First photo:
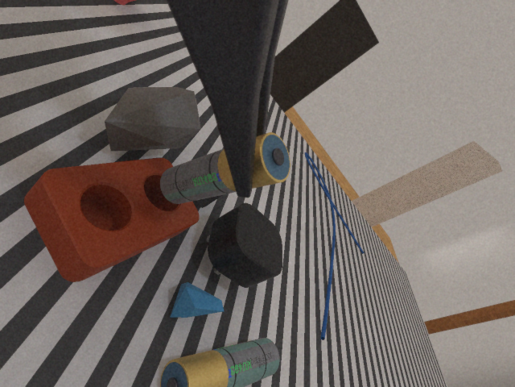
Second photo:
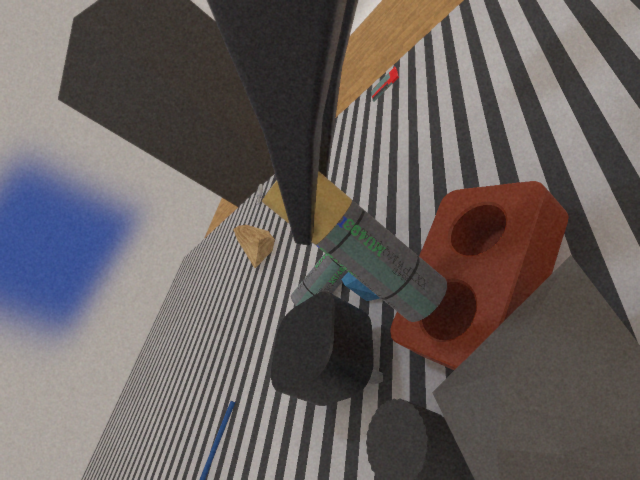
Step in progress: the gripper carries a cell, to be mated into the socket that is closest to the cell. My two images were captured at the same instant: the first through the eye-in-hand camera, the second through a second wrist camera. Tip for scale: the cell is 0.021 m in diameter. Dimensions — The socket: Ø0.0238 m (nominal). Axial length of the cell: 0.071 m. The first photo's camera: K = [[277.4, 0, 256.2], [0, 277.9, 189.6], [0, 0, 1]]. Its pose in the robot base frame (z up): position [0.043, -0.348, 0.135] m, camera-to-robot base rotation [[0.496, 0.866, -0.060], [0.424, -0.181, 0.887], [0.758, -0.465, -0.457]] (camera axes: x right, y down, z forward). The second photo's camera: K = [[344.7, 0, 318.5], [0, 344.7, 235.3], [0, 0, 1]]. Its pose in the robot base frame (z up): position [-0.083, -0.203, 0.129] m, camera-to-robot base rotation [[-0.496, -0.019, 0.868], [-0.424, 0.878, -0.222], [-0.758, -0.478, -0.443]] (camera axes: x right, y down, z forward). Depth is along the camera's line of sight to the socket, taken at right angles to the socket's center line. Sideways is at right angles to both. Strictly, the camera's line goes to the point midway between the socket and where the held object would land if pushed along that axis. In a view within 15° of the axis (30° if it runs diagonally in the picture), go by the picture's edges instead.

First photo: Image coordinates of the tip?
(176, 185)
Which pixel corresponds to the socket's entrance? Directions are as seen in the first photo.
(163, 191)
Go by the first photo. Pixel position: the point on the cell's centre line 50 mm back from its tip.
(241, 167)
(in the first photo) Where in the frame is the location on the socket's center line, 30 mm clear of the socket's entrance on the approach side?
(197, 165)
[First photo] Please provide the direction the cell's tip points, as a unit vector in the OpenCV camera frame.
[-0.77, 0.16, 0.62]
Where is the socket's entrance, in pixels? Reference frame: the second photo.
(445, 309)
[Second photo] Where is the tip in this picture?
(425, 299)
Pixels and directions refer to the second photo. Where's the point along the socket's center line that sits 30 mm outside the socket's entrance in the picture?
(394, 275)
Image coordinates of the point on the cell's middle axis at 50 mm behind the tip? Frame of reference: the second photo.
(324, 214)
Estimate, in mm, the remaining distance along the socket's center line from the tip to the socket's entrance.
10 mm
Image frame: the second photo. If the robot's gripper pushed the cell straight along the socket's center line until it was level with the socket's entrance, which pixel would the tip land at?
(442, 309)
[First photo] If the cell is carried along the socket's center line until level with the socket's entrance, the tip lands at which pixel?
(165, 193)
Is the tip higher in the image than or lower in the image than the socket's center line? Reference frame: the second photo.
Lower
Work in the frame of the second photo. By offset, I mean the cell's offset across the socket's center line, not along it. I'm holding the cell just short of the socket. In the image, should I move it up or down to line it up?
up
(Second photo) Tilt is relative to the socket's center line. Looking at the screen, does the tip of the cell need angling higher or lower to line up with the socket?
Higher
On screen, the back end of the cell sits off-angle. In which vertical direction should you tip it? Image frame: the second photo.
Down
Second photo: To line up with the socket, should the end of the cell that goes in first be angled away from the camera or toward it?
away
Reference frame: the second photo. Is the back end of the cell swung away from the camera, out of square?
Yes
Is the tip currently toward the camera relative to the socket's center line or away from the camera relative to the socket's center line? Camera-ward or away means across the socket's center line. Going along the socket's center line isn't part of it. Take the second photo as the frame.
Away
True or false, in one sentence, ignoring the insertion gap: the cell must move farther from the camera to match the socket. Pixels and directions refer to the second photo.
False, it must not move farther from the camera.
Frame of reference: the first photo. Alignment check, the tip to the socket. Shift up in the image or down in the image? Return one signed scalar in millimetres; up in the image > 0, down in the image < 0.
2
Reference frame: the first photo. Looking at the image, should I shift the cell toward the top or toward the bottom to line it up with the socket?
Shift it toward the top of the image.
